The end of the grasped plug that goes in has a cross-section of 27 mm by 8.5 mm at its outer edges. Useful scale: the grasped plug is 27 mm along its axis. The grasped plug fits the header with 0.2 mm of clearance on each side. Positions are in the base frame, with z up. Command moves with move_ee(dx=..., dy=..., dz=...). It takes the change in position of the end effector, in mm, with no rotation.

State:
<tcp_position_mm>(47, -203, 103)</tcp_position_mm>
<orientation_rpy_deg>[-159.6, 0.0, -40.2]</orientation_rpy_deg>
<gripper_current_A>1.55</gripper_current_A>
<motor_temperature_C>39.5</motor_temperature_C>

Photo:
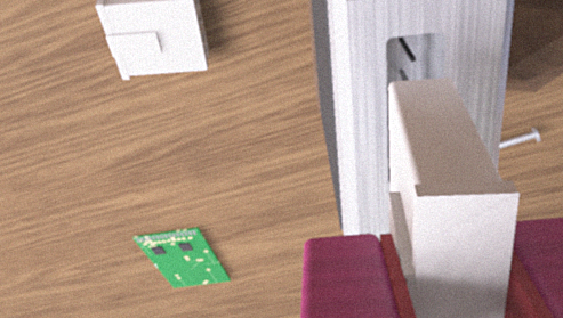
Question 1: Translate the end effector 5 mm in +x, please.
move_ee(dx=5, dy=0, dz=0)
